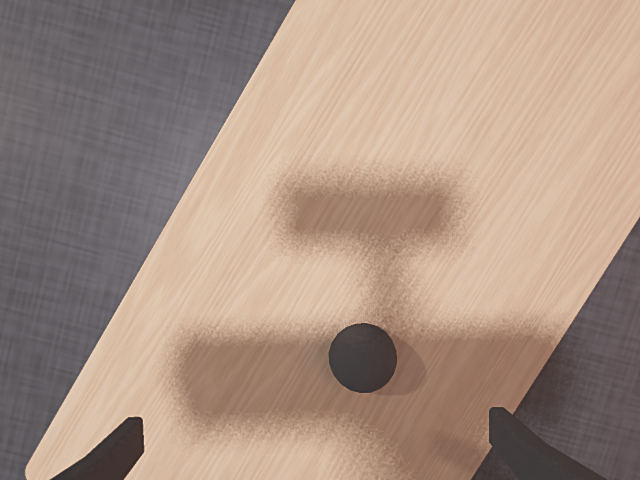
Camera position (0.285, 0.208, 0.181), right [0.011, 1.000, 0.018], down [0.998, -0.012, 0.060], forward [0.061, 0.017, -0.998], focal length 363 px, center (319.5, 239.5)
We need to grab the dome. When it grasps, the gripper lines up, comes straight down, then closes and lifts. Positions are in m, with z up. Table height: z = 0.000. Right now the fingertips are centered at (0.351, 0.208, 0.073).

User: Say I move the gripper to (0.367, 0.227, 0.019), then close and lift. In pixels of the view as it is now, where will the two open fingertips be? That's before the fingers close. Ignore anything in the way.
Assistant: (243, 396) and (472, 390)

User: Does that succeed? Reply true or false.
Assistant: false

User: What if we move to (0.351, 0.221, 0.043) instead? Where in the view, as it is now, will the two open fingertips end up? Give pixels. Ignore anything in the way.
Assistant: (212, 388) and (483, 381)

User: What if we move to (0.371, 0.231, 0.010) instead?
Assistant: (253, 395) and (471, 390)

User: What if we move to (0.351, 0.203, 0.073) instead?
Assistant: (126, 436) and (472, 426)

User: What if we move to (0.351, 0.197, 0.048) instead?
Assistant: (145, 395) and (428, 388)
